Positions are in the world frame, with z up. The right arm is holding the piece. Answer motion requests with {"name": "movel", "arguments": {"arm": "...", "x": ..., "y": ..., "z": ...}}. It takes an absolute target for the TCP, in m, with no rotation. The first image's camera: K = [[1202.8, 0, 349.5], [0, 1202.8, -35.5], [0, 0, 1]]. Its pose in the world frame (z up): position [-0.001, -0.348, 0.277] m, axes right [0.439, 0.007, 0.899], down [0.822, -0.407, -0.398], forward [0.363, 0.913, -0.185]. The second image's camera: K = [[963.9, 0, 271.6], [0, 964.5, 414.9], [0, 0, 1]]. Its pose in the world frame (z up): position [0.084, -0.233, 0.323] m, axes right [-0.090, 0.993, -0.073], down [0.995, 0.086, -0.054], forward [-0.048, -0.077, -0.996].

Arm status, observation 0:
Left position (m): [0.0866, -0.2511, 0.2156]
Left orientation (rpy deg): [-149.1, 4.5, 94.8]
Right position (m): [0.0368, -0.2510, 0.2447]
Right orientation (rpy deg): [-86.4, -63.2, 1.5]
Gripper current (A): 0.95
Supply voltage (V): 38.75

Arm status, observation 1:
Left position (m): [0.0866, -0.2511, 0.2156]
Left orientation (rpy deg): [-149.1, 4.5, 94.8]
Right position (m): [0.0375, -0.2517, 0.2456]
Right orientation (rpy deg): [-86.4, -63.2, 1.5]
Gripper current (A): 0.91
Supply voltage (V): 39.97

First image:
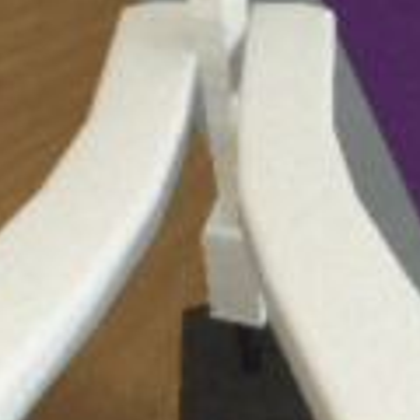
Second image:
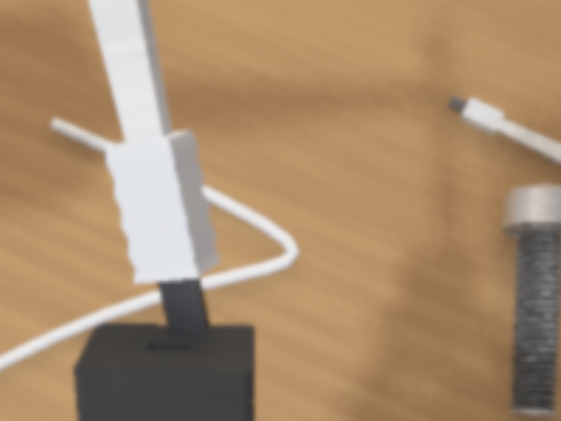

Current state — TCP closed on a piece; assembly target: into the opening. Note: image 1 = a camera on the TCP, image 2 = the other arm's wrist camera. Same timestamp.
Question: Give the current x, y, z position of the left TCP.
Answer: [0.0866, -0.2511, 0.2156]
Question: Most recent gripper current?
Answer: 0.91 A
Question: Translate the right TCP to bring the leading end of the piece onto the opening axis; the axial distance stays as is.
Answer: {"name": "movel", "arguments": {"arm": "right", "x": 0.0376, "y": -0.2540, "z": 0.2457}}
